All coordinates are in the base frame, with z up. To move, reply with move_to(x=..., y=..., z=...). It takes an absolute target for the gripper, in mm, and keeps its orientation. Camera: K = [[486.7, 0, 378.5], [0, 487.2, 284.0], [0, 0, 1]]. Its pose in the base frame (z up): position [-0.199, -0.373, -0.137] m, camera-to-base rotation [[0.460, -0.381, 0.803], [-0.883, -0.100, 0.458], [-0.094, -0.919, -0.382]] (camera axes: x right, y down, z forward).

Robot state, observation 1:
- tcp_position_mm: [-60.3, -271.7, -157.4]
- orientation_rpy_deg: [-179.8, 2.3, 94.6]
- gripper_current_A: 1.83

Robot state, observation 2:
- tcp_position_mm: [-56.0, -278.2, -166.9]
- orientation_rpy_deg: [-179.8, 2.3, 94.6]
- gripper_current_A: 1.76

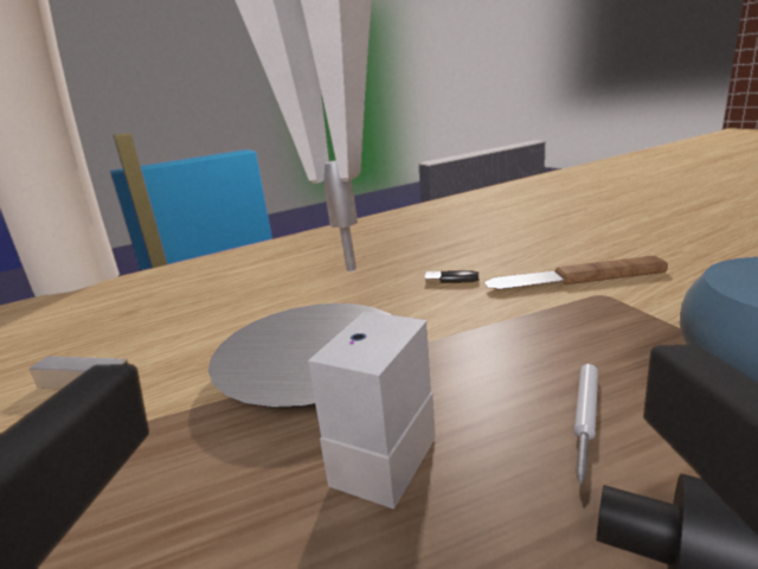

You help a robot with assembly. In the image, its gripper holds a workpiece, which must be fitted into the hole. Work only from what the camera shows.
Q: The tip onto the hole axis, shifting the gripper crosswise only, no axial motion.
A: move_to(x=-55.4, y=-277.1, z=-166.9)
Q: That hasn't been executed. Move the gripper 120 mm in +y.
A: move_to(x=-56.0, y=-158.2, z=-166.9)
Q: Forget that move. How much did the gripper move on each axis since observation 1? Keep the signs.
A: [4.3, -6.5, -9.5]
